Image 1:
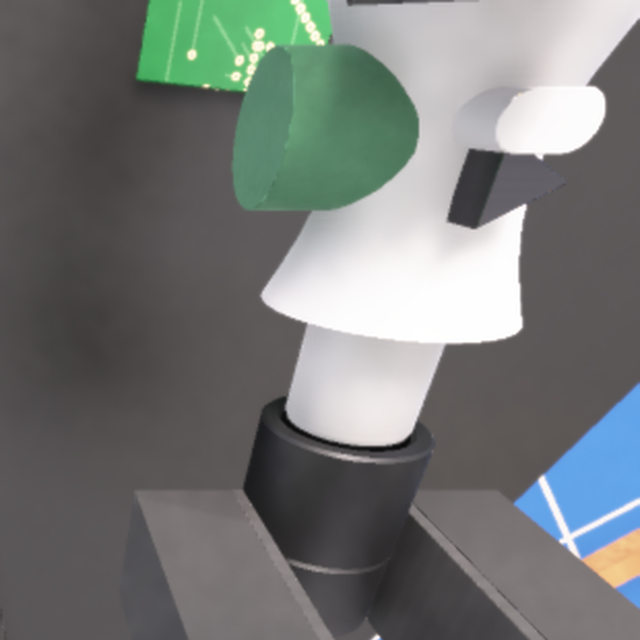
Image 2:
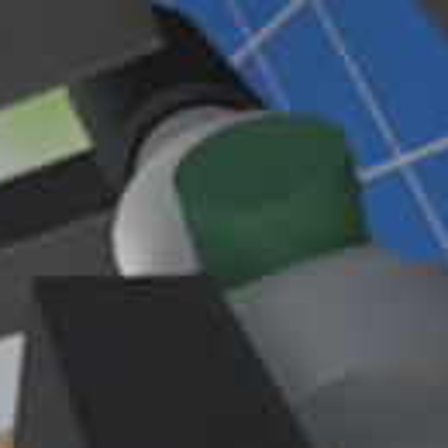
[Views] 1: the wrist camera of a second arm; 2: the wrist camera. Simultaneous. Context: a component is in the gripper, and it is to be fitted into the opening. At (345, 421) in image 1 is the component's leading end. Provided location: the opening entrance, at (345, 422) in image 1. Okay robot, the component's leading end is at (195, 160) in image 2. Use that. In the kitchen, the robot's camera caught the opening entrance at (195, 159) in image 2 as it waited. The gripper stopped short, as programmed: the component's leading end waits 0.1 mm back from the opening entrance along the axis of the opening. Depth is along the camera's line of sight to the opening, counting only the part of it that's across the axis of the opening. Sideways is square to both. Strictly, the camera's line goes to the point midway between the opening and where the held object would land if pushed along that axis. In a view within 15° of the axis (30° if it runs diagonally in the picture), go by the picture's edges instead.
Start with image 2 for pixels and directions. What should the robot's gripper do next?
It's lined up and straight, so push it straight in.
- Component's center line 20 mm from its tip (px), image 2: (256, 251)
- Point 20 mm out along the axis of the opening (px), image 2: (256, 250)
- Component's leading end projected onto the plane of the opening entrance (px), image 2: (195, 159)
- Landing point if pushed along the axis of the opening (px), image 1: (345, 422)
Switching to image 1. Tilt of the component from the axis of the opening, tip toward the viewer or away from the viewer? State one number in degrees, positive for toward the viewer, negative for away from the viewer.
0
